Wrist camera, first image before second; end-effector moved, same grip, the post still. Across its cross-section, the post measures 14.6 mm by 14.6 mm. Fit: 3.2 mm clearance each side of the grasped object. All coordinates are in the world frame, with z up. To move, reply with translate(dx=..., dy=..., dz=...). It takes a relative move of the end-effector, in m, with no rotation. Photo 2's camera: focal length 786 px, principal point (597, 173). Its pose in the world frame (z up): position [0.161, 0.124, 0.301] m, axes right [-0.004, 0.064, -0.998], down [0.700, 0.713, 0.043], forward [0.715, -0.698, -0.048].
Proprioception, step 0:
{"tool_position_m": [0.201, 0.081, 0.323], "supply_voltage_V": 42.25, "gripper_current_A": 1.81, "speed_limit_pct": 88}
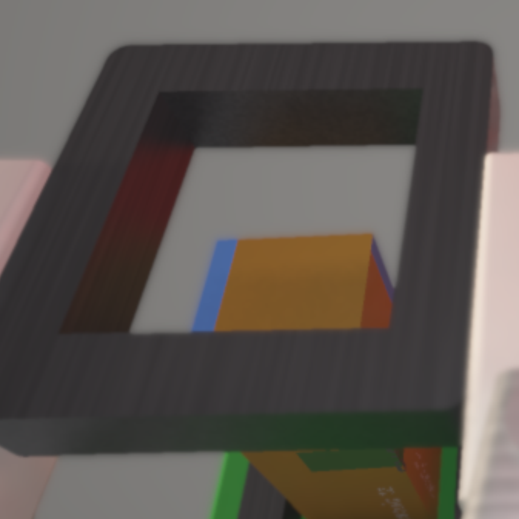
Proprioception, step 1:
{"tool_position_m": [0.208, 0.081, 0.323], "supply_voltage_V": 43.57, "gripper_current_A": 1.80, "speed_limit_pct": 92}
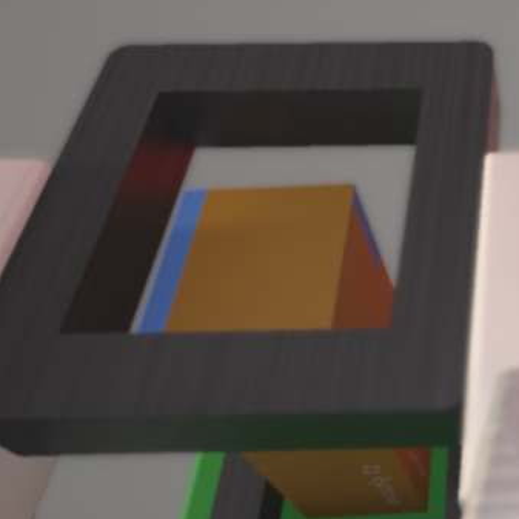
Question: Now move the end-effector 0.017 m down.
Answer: translate(dx=0.000, dy=0.000, dz=-0.017)
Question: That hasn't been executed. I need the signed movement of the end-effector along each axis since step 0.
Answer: [0.007, 0.000, 0.000]
